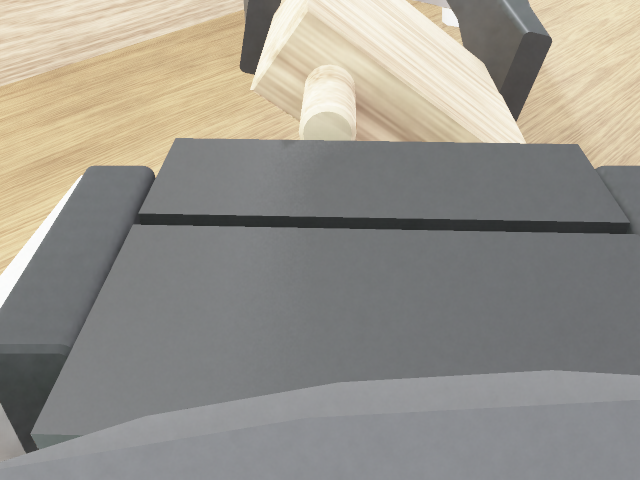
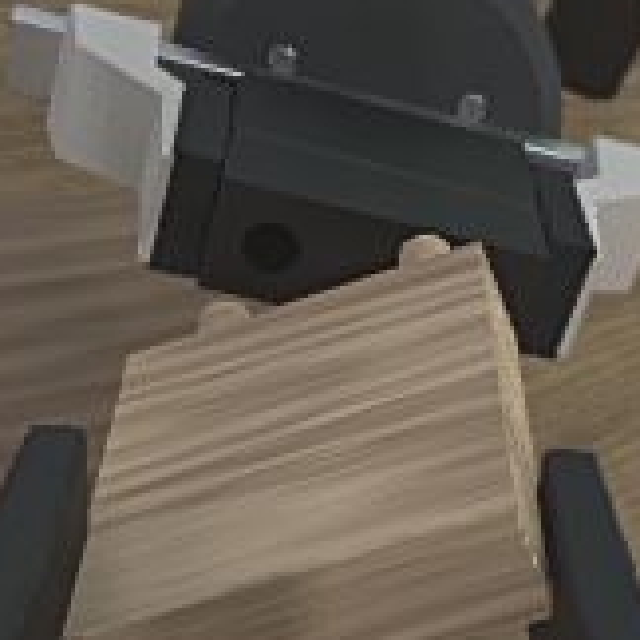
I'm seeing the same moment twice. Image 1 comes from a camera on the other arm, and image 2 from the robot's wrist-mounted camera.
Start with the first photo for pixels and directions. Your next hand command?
Turn the gripped piece 36° clockwise, as seen from its back end. Move the gripped piece 6.1 mm to the left and 2.8 mm toward the viewer. Then guide it straight in.
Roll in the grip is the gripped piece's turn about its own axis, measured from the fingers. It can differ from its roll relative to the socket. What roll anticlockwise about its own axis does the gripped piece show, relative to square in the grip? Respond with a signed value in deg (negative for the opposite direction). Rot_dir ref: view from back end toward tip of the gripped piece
+24
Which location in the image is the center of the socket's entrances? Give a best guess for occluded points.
(371, 203)
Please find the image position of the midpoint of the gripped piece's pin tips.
(416, 193)
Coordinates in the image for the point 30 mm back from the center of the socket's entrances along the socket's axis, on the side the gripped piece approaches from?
(364, 106)
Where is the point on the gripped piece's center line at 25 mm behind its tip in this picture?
(402, 115)
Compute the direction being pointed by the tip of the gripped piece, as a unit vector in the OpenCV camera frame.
[-0.03, 0.60, -0.80]
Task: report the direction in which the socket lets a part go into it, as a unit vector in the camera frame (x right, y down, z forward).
[-0.03, 0.60, -0.80]
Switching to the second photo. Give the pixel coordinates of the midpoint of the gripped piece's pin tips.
(325, 289)
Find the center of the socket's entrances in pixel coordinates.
(372, 273)
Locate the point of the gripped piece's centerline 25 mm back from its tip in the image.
(320, 383)
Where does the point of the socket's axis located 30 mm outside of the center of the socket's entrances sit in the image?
(372, 382)
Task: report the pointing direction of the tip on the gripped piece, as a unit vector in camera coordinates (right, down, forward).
[-0.03, -0.49, 0.87]
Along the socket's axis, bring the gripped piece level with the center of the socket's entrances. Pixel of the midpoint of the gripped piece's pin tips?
(326, 272)
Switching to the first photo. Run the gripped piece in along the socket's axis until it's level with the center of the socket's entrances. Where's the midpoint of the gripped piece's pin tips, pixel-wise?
(420, 215)
